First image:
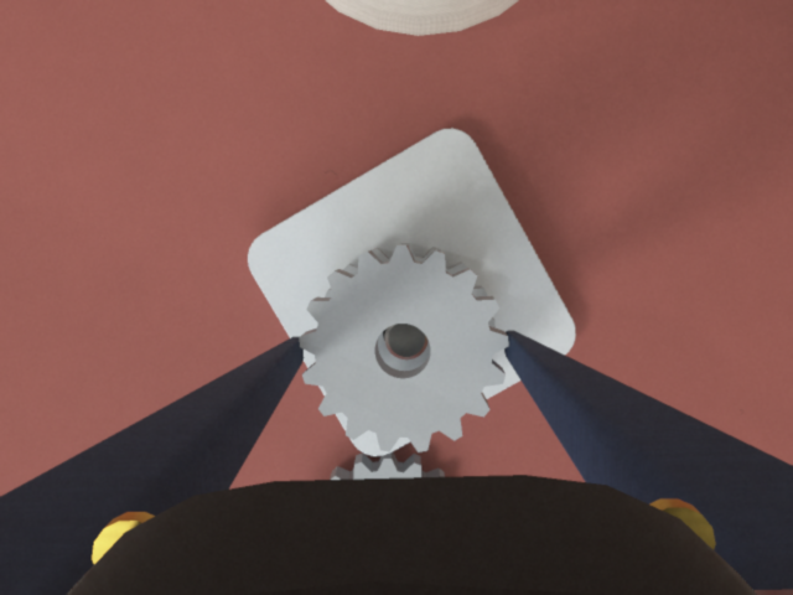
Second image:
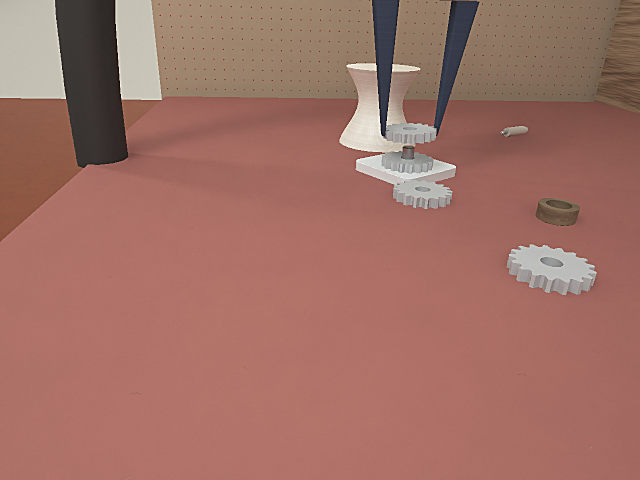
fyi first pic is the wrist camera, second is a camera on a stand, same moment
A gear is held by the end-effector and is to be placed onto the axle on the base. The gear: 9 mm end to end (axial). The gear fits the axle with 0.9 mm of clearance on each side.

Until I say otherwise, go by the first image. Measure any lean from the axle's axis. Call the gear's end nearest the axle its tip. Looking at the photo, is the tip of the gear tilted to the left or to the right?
To the right.

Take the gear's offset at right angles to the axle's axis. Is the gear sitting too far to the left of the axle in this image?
Yes

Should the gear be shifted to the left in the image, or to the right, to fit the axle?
It should be shifted to the right.
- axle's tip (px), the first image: [406, 338]
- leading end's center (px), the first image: [404, 344]
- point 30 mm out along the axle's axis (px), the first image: [407, 359]
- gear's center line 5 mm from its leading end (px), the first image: [403, 348]
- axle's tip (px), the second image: [408, 146]
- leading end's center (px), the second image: [409, 137]
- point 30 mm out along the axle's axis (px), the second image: [412, 116]
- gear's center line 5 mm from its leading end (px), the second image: [409, 132]
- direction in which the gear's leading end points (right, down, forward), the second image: [0.02, 0.90, 0.44]
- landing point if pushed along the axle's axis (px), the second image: [408, 146]
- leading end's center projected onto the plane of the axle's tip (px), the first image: [404, 338]
